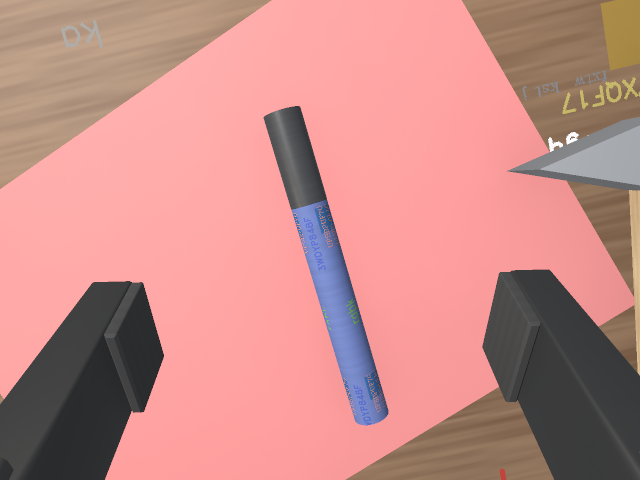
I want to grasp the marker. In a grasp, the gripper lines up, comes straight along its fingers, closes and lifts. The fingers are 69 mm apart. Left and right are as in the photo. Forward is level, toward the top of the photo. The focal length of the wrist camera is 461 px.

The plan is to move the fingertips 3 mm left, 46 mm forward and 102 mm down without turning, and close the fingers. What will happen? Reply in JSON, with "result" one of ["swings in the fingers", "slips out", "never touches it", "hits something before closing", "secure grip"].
{"result": "secure grip"}

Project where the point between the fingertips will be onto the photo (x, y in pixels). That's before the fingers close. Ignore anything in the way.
[313, 137]

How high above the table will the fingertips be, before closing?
12 mm
